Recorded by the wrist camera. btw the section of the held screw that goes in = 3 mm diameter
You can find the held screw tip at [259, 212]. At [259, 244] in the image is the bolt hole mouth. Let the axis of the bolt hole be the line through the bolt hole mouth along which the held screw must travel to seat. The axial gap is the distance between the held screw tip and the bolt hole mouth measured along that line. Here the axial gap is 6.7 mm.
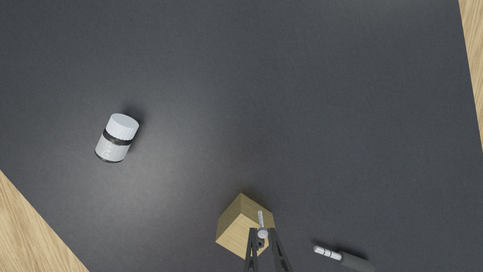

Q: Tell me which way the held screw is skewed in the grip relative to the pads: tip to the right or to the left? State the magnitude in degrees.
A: 0°

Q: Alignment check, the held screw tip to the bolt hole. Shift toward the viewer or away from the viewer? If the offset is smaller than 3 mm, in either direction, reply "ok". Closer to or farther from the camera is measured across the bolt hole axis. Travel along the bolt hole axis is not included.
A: away

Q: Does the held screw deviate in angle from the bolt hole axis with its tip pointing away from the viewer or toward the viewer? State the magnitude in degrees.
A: 0°

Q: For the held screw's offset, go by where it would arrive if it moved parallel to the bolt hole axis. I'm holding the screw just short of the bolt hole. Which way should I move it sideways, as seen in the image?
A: Left.

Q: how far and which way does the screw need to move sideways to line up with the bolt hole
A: 4 mm left

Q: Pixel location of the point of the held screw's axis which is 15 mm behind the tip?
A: [261, 225]

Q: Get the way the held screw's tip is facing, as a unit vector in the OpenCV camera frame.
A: [0.00, -0.31, 0.95]
